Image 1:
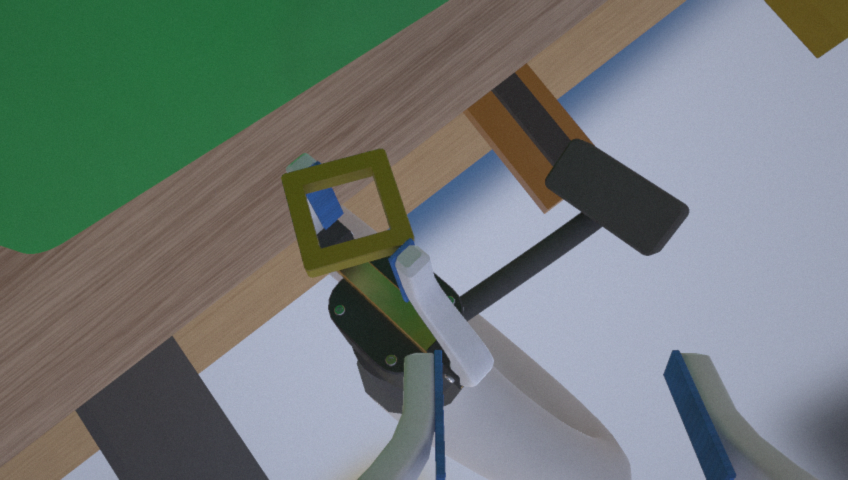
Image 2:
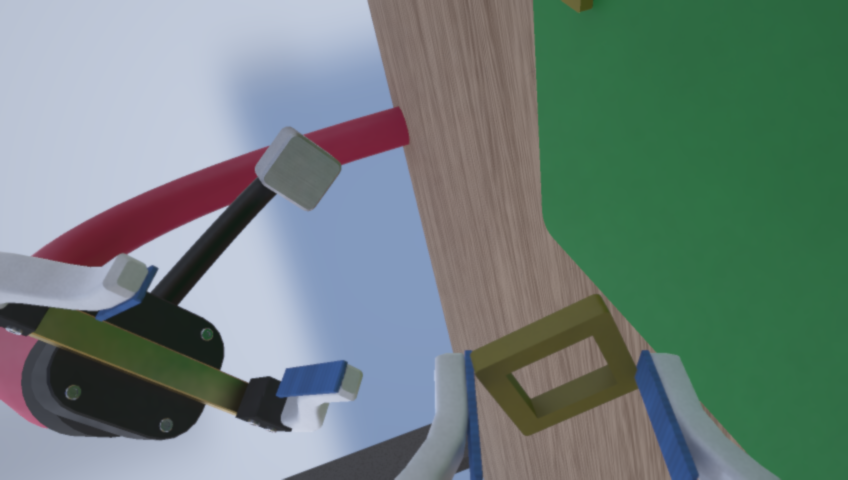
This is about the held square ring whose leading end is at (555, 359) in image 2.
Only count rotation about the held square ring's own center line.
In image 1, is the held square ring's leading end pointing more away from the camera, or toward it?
toward
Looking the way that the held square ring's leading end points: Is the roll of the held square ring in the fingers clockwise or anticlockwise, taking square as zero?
anticlockwise
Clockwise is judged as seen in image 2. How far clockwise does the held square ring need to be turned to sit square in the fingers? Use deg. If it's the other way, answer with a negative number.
+28.0
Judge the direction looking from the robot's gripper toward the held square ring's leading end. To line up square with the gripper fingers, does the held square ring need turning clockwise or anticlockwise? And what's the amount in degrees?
28.0° clockwise
